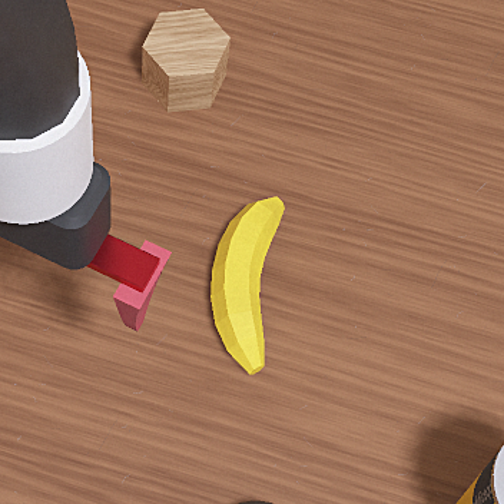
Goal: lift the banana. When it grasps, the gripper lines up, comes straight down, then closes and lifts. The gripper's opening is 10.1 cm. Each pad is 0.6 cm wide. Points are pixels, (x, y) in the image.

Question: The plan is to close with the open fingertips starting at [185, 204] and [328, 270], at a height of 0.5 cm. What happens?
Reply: It's held firmly, and lifts cleanly.
